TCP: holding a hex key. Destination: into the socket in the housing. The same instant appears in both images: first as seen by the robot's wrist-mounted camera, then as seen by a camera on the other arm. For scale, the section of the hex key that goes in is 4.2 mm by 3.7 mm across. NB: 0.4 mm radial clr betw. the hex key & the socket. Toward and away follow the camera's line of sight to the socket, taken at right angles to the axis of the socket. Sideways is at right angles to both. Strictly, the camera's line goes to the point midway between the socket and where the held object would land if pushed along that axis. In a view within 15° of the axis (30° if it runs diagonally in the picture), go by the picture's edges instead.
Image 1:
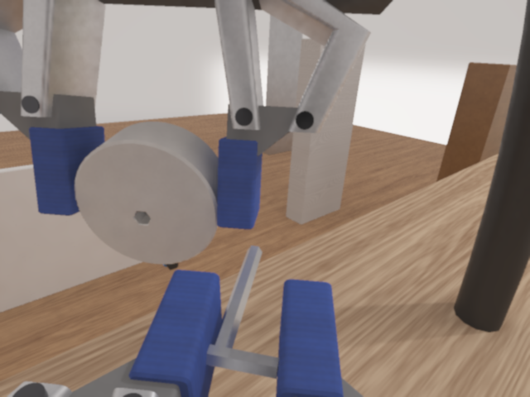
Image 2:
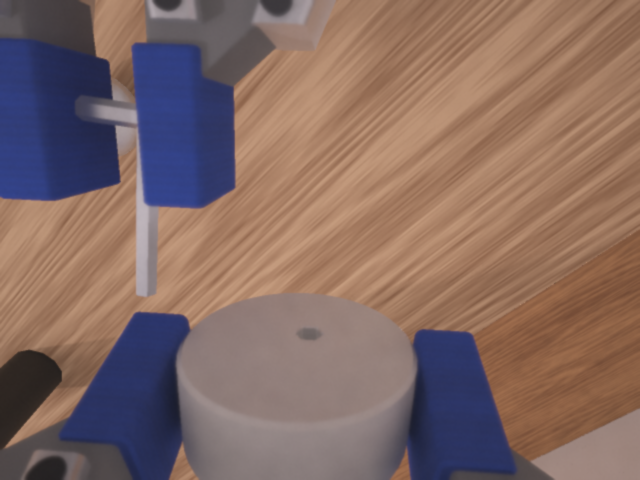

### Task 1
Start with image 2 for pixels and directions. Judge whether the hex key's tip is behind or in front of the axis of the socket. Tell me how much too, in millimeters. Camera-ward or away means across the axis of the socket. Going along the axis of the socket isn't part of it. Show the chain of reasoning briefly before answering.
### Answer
Image 2: leading end at x=146, y=293, socket at x=308, y=332
Image 1: leading end at x=255, y=250, socket at x=142, y=218
Let g be the gap along the axis, d the offset away from image 2's camera, and s the offset to the right in image 2
s ≈ -30.2 mm
In image 2 it looks 6.8 mm out along the axis: 0.86 g + 0.5 d + 0.11 s = 6.8
In image 1 it looks 30.5 mm across the axis (right is positive): 0.79 d - 0.61 s = 30.5
Solving: g = 2.9 mm, d = 15.3 mm
Final answer: behind, 15.3 mm

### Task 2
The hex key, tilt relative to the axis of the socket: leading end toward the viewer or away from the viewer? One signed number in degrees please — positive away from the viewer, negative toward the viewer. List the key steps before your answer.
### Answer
Leading end at x=146, y=293
10 mm back along its center line: x=146, y=246
If it were straight, that would be at x=141, y=245
The difference has a component of 0.5 px toward the viewer
At about 1.86 px/mm, that's 0.5 / 1.86 = 0.3 mm
Its tail end leans asin(0.3 / 10) = 2° that way, so its leading end points away from the viewer
Final answer: 2

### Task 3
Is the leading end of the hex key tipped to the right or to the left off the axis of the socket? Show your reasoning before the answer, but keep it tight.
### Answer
Leading end at x=146, y=293
10 mm back along its center line: x=146, y=246
If it were straight, that would be at x=141, y=245
The difference has a component of 5.6 px to the right
At about 5.56 px/mm, that's 5.6 / 5.56 = 1.0 mm
Its tail end leans asin(1.0 / 10) = 6° that way, so its leading end points to the left
Final answer: left

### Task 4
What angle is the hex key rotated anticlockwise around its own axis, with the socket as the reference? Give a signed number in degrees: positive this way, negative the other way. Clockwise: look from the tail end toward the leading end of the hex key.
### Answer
0
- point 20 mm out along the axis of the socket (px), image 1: x=108, y=264
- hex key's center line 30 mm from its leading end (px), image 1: x=224, y=339
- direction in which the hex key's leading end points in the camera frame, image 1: [0.19, -0.49, 0.85]
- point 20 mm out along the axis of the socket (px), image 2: x=312, y=229
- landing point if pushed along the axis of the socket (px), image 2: x=147, y=307
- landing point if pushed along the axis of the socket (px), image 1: x=256, y=243

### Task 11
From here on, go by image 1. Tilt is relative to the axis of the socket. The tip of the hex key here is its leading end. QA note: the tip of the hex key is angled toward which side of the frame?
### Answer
Right

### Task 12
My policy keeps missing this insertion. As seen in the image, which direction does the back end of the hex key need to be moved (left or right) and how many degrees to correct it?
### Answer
Right, 6 degrees
